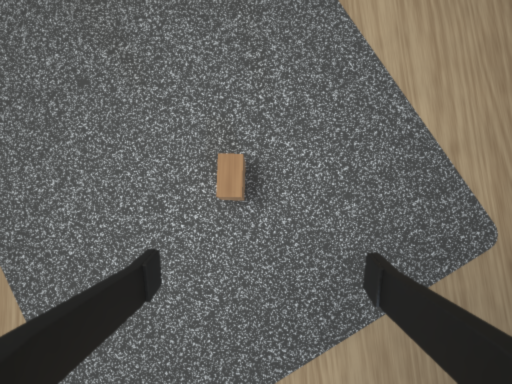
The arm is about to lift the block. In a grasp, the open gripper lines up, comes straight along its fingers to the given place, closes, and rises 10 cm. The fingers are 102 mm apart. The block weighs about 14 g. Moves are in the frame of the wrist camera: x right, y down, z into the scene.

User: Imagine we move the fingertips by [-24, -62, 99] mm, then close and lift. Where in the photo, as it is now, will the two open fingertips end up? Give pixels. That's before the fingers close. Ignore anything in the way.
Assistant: [172, 163] and [290, 164]

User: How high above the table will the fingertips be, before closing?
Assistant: 18 mm

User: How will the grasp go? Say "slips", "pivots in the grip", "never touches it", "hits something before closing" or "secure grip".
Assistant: secure grip

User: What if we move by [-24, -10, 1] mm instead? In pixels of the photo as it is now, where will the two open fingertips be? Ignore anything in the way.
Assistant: [113, 245] and [314, 248]

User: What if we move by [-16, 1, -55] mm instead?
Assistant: [45, 317] and [381, 325]
